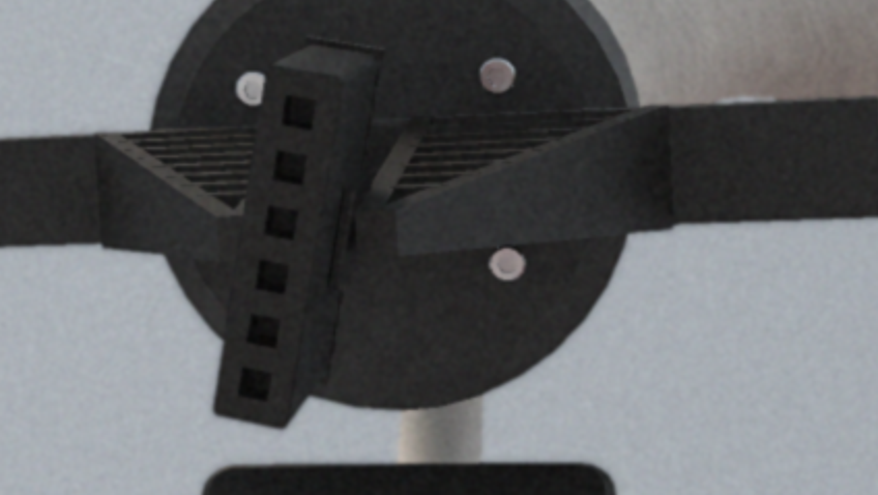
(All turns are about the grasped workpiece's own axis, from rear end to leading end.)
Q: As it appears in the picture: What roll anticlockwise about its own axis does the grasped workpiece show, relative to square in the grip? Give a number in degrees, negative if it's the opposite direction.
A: -13
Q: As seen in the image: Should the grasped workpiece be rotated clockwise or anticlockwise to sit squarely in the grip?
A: anticlockwise
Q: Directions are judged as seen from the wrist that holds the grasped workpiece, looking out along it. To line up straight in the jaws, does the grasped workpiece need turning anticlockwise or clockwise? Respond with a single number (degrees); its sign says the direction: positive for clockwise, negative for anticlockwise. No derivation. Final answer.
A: 13
